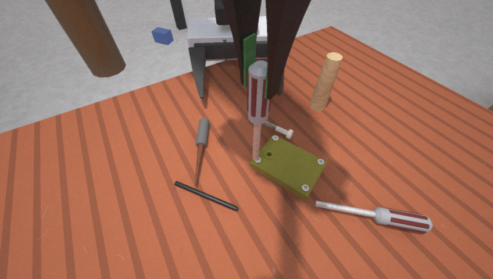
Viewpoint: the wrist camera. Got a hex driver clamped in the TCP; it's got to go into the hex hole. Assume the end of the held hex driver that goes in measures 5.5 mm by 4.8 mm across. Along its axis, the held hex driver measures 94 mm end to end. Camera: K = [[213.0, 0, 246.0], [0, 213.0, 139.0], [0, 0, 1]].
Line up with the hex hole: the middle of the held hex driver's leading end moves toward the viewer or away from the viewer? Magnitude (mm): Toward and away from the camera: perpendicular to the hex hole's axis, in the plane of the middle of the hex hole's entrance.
22 mm away
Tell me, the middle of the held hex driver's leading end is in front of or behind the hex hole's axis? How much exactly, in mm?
22 mm in front
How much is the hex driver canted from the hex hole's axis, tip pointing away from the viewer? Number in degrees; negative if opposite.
0
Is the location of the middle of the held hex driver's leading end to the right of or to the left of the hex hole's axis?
Left
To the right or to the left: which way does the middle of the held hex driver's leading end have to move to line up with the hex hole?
Right
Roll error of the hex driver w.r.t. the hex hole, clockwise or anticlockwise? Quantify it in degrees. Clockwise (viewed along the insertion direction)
Can't tell exactly from this view: probably between 21° clockwise and 33° anticlockwise. A closer look or another angle would help.
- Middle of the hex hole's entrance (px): (269, 154)
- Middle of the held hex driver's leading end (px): (255, 158)
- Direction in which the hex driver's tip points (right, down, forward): [0.00, 0.62, 0.78]
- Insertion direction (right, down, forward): [0.00, 0.62, 0.78]
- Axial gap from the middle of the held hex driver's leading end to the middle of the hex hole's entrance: 22 mm
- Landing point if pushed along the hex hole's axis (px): (254, 170)
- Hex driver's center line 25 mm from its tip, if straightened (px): (256, 141)
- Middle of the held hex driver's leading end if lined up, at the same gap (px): (271, 141)
